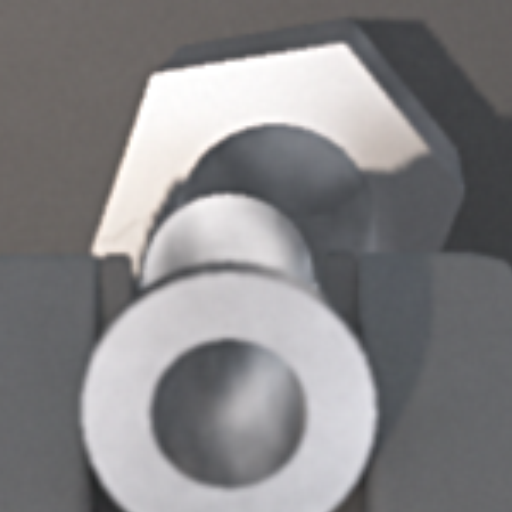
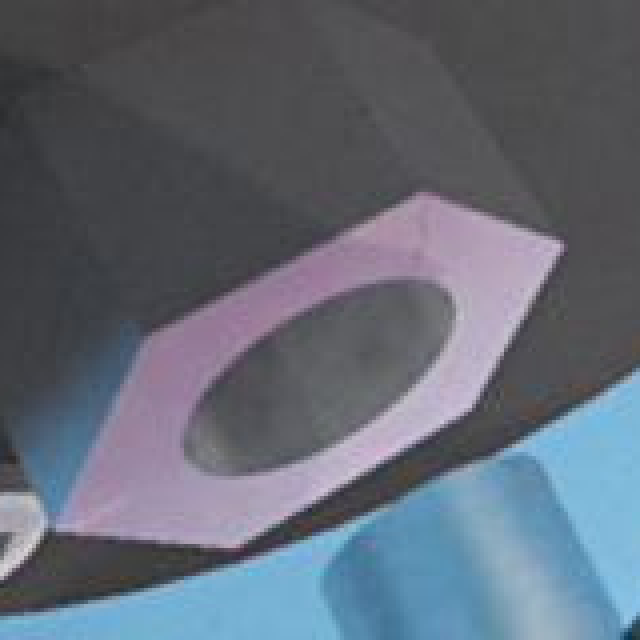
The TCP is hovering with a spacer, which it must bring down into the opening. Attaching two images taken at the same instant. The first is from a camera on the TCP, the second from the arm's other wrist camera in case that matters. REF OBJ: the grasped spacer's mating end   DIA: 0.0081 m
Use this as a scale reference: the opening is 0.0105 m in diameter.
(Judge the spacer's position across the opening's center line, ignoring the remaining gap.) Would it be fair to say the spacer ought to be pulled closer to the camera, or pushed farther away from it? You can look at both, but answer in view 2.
pushed
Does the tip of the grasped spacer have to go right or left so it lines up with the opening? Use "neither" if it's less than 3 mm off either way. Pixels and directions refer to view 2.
neither
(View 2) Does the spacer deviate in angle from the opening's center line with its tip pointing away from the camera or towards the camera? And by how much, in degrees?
Towards, 3°
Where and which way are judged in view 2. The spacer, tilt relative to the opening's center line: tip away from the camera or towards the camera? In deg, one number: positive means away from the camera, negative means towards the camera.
-3
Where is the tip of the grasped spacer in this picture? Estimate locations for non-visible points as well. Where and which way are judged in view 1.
(228,278)
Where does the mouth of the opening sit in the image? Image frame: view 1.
(275,222)
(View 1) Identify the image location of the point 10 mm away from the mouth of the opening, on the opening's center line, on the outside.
(262,269)
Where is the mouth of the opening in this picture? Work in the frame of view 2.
(324,378)
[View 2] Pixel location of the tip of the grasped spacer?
(434,528)
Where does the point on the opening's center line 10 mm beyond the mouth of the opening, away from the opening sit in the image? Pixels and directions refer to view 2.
(447,591)
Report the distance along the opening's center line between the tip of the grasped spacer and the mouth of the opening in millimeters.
8.5 mm
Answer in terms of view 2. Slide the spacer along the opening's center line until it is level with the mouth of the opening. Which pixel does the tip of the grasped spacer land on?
(329,347)
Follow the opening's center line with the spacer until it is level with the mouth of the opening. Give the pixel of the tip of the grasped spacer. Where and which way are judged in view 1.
(242,237)
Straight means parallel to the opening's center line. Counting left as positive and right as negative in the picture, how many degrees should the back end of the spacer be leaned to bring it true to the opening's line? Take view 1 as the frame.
5°
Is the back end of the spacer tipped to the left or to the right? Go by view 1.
right
